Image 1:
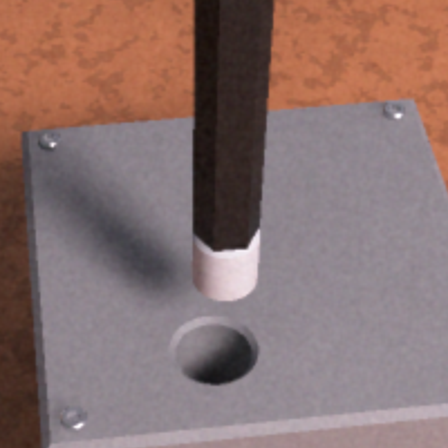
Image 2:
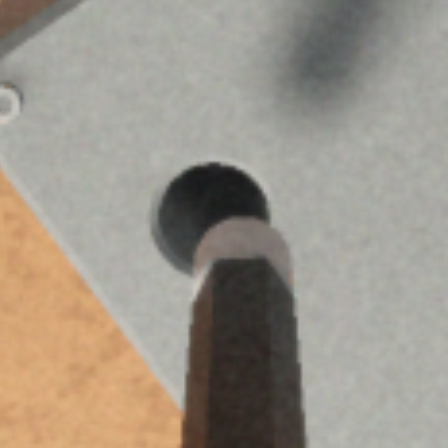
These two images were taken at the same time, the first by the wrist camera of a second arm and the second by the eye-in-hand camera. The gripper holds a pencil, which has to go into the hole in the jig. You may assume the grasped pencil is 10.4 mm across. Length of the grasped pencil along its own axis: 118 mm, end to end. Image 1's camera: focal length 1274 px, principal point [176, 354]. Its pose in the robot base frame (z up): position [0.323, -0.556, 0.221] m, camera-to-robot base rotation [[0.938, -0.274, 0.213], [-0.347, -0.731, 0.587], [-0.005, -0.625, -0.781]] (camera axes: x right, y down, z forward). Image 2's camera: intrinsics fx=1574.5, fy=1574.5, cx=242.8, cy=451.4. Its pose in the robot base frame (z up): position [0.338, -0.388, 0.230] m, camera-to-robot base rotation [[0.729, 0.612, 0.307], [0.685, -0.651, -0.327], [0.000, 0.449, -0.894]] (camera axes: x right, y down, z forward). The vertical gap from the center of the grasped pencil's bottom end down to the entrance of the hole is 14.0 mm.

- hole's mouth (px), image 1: [213, 349]
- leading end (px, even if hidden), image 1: [224, 280]
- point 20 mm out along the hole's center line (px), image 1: [216, 269]
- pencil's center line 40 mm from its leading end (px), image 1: [231, 85]
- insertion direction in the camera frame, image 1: [0.01, 0.62, 0.78]
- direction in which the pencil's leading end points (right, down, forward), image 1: [0.01, 0.62, 0.78]
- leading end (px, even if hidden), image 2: [243, 260]
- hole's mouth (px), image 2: [213, 219]
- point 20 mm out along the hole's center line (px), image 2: [210, 280]
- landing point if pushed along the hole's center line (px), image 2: [243, 219]
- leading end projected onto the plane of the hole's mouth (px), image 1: [222, 335]

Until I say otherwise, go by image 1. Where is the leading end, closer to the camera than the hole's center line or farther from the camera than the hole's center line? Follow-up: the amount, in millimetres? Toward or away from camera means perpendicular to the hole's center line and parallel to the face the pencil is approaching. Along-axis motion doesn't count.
farther, 3.1 mm

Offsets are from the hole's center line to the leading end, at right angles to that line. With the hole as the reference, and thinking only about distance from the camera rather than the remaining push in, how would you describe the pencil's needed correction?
Closer to the camera

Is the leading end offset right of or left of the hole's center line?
right

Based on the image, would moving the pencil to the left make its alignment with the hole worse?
No

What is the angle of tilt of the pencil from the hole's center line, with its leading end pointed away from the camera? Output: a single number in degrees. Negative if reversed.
0
